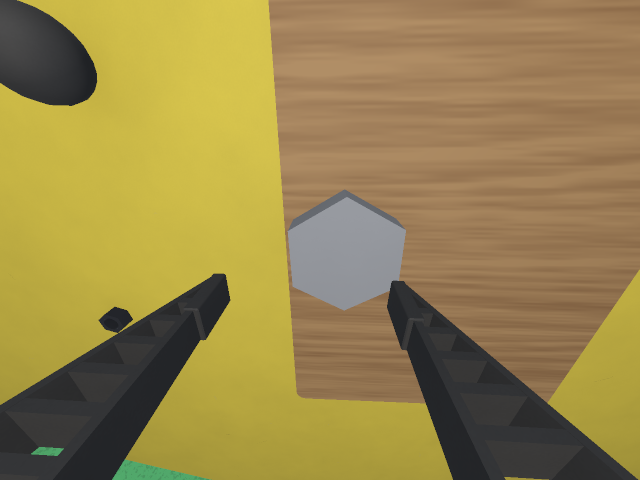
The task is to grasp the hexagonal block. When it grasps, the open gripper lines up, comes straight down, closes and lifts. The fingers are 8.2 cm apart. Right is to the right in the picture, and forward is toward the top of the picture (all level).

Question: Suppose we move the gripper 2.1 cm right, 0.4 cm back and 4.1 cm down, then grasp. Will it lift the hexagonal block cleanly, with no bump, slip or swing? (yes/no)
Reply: yes

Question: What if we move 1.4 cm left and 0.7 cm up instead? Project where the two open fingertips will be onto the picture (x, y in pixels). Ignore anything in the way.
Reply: (195, 295) and (363, 302)

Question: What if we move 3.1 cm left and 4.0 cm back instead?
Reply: (189, 340) and (327, 347)

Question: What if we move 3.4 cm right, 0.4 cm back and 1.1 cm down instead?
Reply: (297, 282) and (446, 288)

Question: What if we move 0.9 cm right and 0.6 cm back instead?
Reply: (248, 296) and (406, 303)
